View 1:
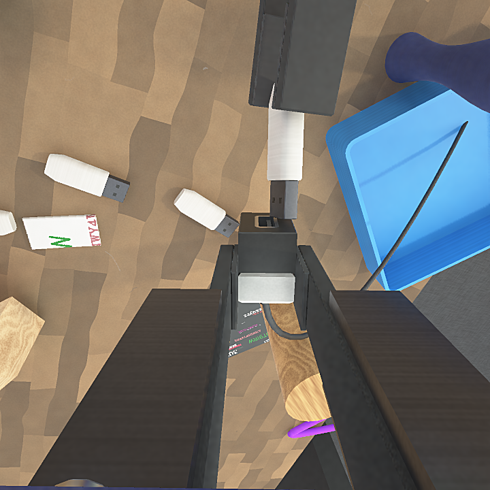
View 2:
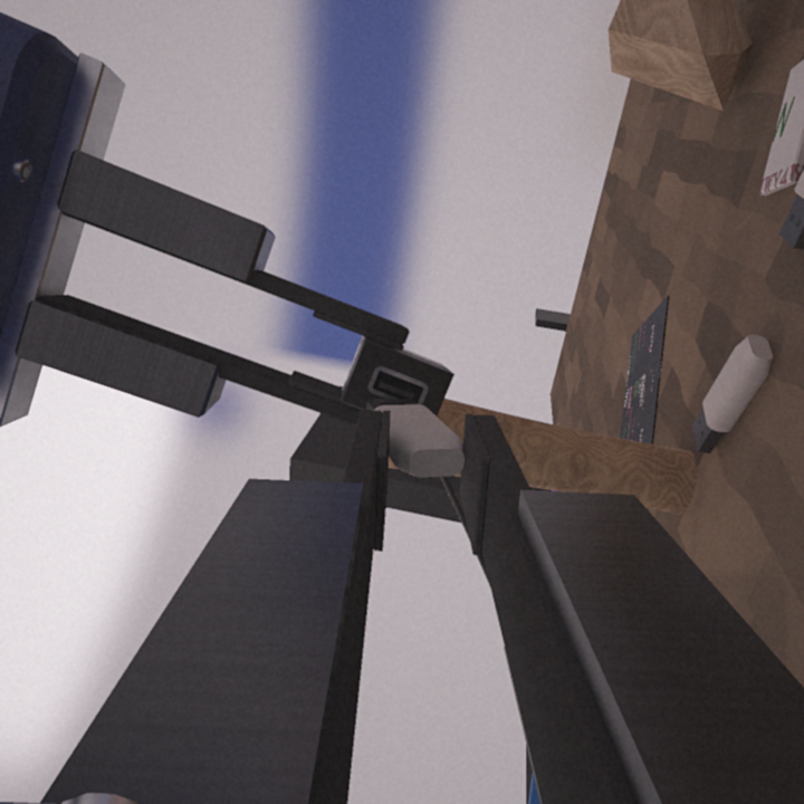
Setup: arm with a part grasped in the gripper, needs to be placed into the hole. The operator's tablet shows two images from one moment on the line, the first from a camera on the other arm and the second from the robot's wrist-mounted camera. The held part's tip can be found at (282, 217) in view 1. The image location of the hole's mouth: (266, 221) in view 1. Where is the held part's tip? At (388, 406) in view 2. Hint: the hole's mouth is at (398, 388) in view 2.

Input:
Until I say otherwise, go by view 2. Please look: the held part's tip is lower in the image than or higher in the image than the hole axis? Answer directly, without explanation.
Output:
lower
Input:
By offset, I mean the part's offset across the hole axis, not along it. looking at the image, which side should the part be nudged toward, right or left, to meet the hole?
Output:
right
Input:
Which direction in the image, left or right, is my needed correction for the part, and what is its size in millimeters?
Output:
Right, 2.5 mm
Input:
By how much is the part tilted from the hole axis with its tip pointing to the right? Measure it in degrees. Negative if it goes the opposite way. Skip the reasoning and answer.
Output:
-9
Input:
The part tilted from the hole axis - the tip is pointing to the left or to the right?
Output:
left
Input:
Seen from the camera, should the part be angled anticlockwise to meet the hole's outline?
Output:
No
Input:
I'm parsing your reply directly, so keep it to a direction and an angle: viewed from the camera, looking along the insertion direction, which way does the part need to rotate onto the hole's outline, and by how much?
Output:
clockwise 20°
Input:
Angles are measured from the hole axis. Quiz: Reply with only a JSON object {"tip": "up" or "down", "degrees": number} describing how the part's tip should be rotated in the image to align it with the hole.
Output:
{"tip": "down", "degrees": 4}
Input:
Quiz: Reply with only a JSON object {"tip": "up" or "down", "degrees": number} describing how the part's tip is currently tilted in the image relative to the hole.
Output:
{"tip": "up", "degrees": 4}
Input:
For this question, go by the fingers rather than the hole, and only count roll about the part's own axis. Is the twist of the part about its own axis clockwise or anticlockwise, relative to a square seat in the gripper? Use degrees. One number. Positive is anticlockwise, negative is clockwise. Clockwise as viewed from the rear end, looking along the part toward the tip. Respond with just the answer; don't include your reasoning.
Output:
0
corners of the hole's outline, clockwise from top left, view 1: (258, 216), (273, 216), (275, 226), (258, 226)
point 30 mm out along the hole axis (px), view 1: (268, 125)
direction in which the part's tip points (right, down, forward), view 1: [-0.01, 0.99, 0.15]
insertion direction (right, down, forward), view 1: [0.00, 0.95, 0.32]
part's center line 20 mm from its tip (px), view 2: (408, 429)
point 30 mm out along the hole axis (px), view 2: (409, 411)
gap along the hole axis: 1.4 mm
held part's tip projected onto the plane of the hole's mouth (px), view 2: (388, 405)
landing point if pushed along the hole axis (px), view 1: (282, 222)
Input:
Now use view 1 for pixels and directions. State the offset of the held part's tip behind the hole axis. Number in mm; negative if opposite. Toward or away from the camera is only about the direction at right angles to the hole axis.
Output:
-0.2
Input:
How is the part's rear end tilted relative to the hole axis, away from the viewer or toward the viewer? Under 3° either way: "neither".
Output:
away
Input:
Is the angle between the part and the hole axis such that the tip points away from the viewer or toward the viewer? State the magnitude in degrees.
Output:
10° toward
